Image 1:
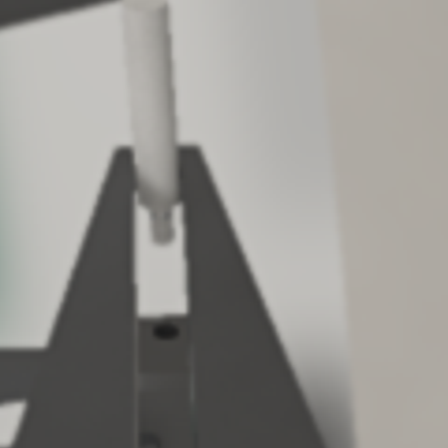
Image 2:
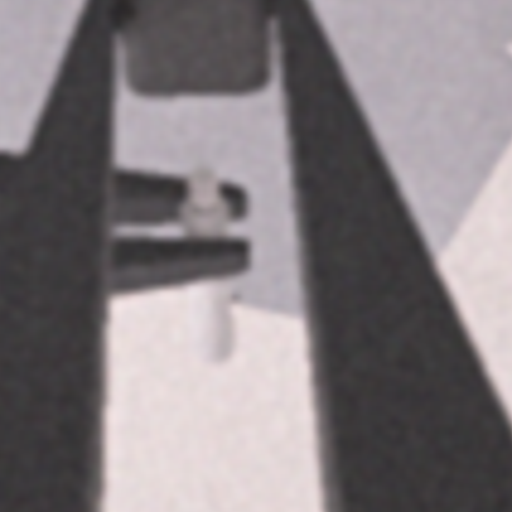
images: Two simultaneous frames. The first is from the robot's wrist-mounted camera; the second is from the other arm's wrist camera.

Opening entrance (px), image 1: (166, 331)
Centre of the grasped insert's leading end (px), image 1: (163, 238)
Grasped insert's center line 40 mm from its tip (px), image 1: (145, 8)
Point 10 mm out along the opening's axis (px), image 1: (164, 286)
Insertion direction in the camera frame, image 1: [0.04, 0.91, 0.42]
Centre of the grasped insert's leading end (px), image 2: (202, 175)
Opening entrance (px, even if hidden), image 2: (221, 65)
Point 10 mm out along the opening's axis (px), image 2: (222, 117)
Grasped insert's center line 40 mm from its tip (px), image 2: (212, 343)
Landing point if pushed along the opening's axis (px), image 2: (200, 65)
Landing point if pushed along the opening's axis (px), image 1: (167, 341)
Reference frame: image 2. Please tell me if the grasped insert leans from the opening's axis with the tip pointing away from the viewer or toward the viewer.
Away
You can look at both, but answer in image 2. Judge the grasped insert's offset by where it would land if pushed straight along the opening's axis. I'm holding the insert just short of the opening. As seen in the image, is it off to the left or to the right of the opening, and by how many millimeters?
To the left, 2.8 mm
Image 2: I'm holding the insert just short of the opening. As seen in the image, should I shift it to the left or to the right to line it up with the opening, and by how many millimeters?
To the right, 2.8 mm
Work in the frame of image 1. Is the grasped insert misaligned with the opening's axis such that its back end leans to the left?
Yes
